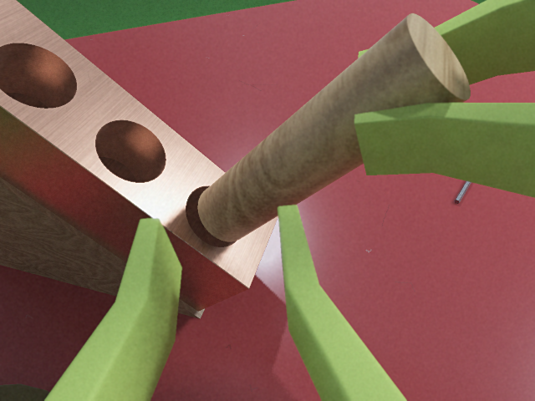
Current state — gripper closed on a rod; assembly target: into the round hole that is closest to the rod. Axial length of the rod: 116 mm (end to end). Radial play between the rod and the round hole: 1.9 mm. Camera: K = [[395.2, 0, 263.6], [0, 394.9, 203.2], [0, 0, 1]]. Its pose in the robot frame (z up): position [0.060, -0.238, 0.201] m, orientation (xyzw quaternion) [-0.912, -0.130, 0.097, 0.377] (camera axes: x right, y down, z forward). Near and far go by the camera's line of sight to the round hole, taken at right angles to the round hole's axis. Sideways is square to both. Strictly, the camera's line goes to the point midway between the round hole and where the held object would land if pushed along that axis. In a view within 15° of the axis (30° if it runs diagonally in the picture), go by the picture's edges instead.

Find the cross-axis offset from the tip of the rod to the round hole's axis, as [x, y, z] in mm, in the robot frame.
[-1.2, 0.3, 1.2]

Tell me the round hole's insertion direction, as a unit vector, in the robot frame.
[-0.69, 0.00, -0.72]

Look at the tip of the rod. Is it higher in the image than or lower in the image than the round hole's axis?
Lower

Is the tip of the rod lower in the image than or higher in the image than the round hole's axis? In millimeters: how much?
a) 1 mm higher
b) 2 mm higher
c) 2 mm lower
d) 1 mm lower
c

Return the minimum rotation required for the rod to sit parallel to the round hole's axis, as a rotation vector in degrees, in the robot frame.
[0, 0, 0]
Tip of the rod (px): [224, 213]
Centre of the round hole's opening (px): [215, 215]
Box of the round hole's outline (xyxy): [185, 185, 243, 247]
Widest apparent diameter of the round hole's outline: 66 px
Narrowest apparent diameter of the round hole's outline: 51 px
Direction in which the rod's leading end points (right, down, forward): [-0.60, 0.40, 0.69]
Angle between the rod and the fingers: 32°
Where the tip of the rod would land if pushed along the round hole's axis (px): [218, 218]
